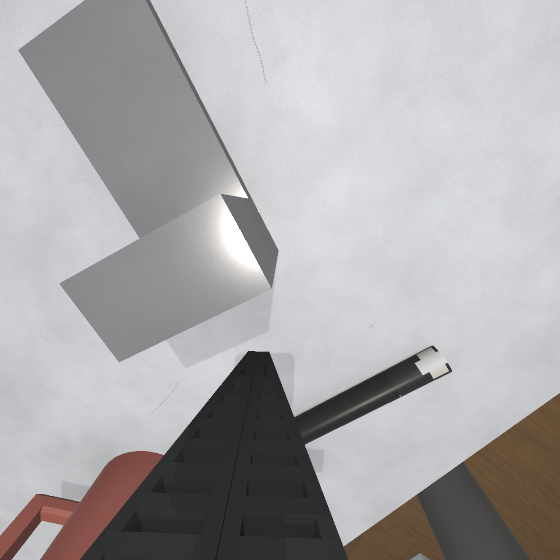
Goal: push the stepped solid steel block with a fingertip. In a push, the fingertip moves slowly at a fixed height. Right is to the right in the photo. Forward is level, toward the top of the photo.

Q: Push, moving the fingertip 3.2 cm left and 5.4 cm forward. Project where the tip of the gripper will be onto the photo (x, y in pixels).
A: (164, 231)

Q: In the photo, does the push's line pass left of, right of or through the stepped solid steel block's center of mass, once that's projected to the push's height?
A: Through it

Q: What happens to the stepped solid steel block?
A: It slides along with almost no turn.

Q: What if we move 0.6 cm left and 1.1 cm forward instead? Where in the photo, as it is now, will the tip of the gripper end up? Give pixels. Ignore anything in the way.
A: (243, 344)

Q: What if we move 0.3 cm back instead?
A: (259, 374)
